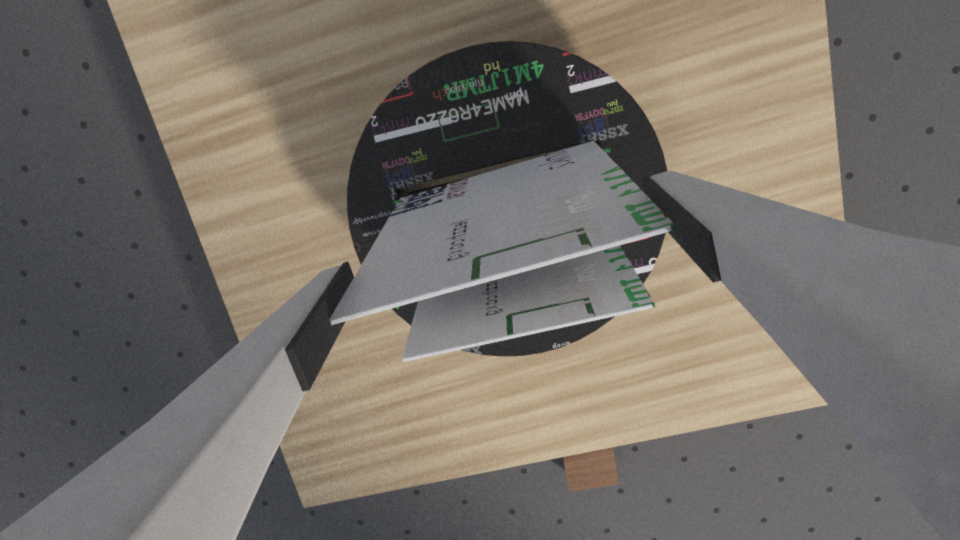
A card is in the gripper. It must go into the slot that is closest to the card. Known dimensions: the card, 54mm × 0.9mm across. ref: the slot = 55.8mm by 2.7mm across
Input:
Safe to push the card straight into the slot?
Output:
Not yet. Roll the card 3 deg clockwise, as seen from its tail end. Then guide it straight in.
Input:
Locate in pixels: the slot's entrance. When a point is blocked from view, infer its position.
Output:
(496, 170)
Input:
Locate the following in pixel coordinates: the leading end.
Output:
(495, 171)
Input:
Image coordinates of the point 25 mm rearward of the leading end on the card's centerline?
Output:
(496, 191)
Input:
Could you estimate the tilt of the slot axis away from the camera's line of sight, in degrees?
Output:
10
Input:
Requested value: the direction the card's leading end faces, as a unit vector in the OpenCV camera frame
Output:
[0.03, -0.31, 0.95]
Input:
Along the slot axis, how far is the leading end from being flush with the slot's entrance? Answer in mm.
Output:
Unclear from nearly end-on: roughly 0 to 11 mm. A side view would help.
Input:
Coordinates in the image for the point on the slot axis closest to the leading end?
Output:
(496, 170)
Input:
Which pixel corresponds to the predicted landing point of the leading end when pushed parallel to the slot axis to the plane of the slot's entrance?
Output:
(495, 171)
